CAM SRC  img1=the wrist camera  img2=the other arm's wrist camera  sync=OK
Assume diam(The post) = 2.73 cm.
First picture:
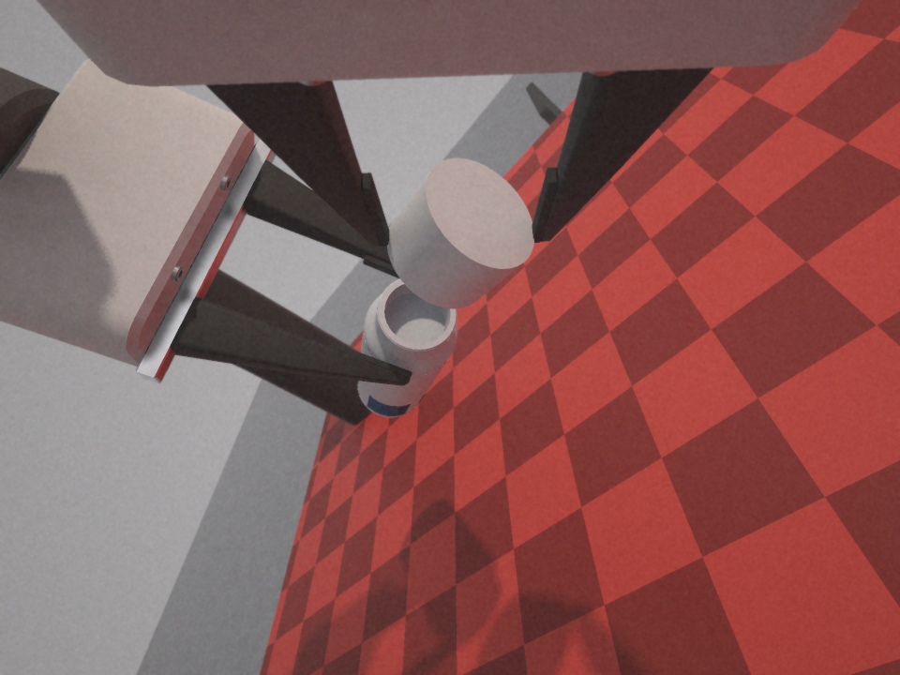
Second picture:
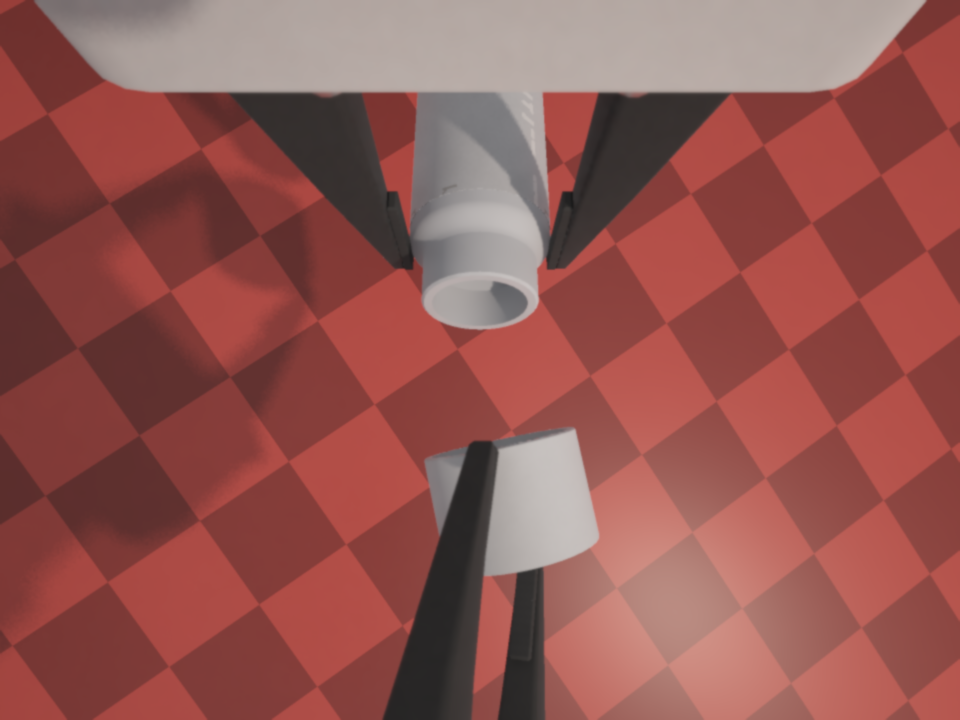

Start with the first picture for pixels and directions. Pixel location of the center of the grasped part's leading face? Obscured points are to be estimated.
x=439, y=257
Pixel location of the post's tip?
x=417, y=312
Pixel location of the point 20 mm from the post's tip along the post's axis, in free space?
x=426, y=288
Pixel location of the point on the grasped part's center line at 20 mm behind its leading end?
x=477, y=217
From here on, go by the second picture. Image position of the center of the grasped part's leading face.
x=499, y=442
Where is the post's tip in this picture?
x=479, y=304
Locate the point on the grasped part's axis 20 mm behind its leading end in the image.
x=519, y=537
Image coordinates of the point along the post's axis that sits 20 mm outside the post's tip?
x=479, y=384
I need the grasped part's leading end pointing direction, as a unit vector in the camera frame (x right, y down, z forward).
[-0.21, -0.97, 0.10]
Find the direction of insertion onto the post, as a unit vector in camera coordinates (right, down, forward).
[0.00, -0.92, 0.39]
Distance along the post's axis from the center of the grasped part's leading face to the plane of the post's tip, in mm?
33 mm
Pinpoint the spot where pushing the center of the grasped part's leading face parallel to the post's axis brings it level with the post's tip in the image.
x=497, y=305
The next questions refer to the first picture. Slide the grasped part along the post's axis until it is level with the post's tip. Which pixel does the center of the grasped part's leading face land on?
x=422, y=302
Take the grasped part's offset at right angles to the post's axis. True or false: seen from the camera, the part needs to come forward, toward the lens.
True
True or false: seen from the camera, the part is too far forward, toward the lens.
False
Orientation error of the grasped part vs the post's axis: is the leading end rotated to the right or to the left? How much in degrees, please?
Left, 16°
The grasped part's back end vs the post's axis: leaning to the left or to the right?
Right
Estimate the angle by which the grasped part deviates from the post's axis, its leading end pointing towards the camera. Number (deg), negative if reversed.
13
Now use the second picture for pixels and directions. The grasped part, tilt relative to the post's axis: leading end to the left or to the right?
Left
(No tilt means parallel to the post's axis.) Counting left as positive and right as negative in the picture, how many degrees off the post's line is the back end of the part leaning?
-12°
